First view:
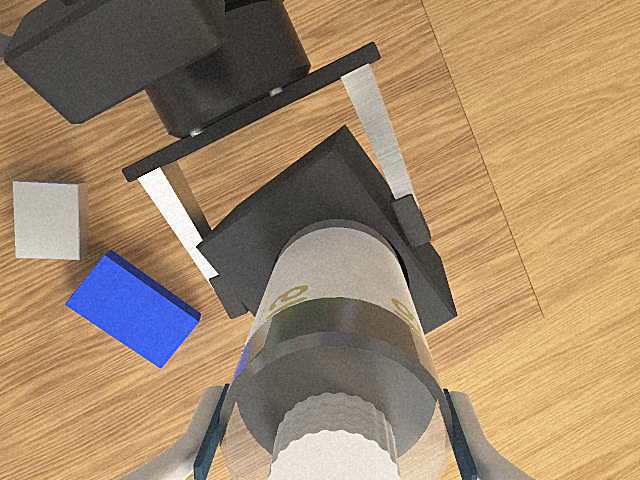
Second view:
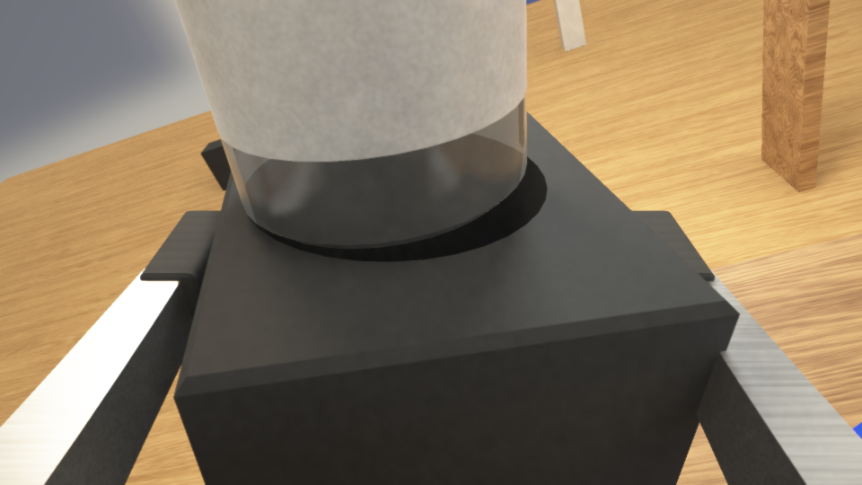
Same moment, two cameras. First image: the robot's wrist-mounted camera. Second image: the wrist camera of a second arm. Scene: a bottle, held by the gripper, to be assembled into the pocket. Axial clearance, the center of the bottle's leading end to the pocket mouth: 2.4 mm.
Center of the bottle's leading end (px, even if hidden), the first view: x=337, y=279
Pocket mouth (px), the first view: x=339, y=287
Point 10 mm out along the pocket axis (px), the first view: x=337, y=297
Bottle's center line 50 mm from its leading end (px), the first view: x=336, y=337
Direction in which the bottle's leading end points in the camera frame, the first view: [0.03, -0.28, 0.96]
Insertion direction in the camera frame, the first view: [0.11, -0.33, 0.94]
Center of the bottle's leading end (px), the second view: x=386, y=176
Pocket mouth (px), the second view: x=396, y=178
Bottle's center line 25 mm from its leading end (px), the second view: x=362, y=31
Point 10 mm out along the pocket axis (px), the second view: x=394, y=127
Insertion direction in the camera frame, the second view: [0.01, 0.85, 0.53]
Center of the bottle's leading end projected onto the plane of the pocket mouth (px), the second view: x=386, y=188
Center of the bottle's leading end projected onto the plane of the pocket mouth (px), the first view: x=338, y=276

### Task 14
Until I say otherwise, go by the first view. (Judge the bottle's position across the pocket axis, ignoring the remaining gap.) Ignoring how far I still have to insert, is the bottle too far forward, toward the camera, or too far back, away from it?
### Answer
It's too far forward.

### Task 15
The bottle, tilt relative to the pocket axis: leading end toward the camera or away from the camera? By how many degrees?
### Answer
Away, 4°

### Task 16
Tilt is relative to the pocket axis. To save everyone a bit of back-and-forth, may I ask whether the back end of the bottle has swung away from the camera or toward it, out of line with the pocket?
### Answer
Toward

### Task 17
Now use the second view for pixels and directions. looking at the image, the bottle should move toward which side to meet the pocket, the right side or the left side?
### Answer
the right side

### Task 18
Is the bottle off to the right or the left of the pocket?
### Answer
It's off to the left.
